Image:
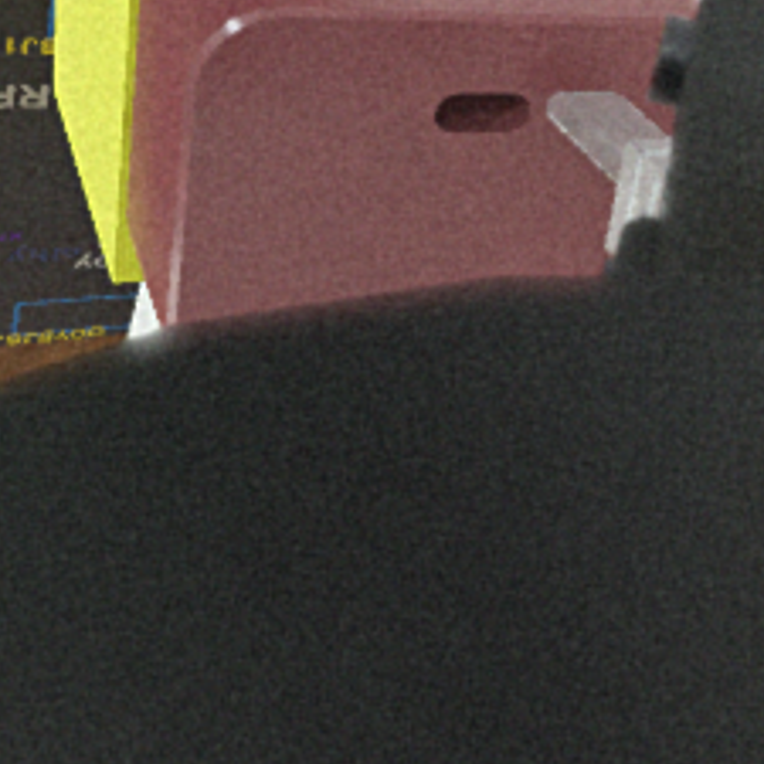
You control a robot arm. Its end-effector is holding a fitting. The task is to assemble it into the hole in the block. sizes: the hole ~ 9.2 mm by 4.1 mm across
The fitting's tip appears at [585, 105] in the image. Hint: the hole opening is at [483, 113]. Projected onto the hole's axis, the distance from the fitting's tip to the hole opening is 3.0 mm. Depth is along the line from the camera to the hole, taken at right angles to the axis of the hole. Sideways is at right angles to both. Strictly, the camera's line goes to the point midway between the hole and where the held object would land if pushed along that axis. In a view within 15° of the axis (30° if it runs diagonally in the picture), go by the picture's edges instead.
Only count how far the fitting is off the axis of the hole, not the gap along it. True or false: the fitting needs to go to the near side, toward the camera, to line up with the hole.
True
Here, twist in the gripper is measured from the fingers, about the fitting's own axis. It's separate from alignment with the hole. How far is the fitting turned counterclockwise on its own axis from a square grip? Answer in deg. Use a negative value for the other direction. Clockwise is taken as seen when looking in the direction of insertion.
-1.1
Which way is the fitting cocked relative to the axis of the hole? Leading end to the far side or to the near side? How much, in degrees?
Far side, 4.4°
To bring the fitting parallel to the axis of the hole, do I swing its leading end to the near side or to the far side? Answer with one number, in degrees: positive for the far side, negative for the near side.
-4.4
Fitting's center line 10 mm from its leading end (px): [633, 150]
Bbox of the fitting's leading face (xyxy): [547, 91, 622, 119]
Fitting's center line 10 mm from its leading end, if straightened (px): [630, 161]
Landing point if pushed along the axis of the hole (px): [572, 90]
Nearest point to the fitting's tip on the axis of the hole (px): [494, 129]
